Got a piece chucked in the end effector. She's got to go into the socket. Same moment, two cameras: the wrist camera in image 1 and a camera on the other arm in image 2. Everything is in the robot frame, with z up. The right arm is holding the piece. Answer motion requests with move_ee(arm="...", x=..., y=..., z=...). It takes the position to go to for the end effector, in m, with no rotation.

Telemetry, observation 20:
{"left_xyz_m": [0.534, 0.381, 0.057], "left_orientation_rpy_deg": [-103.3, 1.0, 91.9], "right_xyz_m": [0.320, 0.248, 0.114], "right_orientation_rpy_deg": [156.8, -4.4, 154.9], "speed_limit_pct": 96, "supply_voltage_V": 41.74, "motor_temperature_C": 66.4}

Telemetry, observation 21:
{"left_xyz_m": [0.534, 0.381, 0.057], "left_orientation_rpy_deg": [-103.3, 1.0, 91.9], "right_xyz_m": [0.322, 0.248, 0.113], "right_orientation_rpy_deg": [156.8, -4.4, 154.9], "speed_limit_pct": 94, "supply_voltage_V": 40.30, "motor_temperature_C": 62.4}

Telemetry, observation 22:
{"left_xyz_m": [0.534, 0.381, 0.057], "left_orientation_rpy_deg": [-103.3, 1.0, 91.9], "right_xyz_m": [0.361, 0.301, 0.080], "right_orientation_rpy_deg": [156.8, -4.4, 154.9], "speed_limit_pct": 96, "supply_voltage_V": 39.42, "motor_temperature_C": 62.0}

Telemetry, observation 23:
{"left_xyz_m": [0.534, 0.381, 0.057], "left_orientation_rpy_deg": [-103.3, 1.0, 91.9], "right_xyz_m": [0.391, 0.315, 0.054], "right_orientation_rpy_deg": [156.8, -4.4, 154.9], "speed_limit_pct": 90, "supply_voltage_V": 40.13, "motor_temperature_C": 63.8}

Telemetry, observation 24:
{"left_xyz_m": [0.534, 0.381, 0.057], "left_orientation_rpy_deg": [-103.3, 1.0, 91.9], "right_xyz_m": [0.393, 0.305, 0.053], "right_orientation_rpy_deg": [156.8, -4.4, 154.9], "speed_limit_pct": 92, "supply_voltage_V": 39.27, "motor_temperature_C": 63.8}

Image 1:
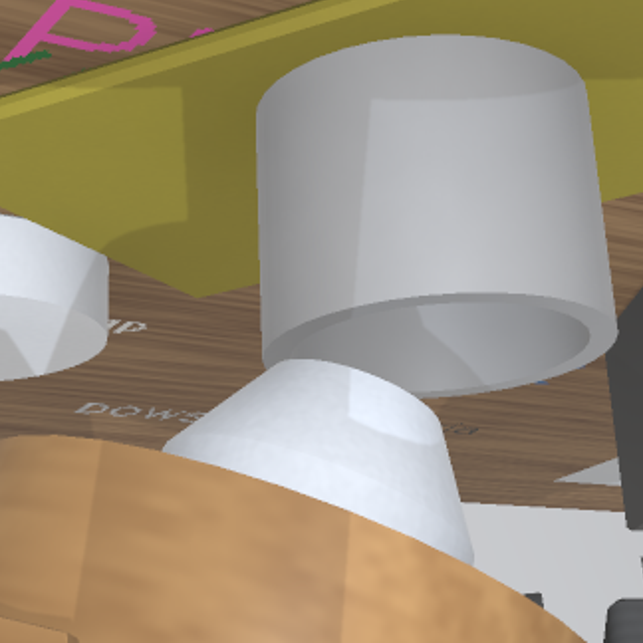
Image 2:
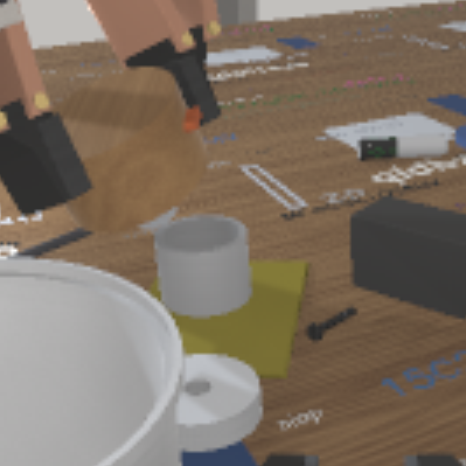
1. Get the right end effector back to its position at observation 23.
move_ee(arm="right", x=0.391, y=0.315, z=0.054)

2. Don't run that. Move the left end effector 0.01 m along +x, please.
move_ee(arm="left", x=0.544, y=0.381, z=0.057)
